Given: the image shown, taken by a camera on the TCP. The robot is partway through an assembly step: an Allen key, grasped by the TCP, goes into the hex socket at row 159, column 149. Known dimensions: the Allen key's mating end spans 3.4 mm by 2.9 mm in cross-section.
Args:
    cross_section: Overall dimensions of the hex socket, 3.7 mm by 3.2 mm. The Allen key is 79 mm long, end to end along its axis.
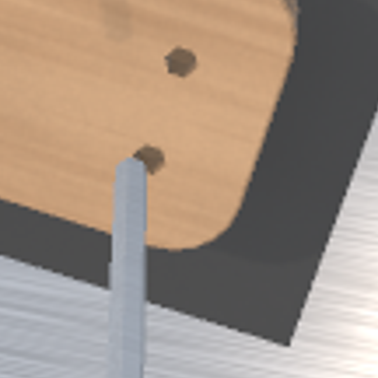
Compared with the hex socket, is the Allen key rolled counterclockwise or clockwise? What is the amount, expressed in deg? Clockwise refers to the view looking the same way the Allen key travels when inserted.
Can't tell exactly from this view: probably between 16° clockwise and 13° counterclockwise. A closer look or another angle would help.
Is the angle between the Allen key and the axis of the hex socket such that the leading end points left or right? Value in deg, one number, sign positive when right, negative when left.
-6
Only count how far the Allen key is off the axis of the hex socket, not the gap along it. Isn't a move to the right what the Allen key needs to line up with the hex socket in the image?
Yes
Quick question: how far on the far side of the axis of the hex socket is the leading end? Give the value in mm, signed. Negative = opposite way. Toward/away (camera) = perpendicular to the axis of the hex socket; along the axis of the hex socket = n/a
-5.0
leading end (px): (131, 170)
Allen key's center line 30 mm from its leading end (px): (126, 342)
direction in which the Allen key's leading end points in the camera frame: [0.04, -0.35, 0.94]
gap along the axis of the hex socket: 12.7 mm
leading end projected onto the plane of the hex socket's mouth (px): (144, 115)
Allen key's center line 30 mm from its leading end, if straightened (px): (92, 332)
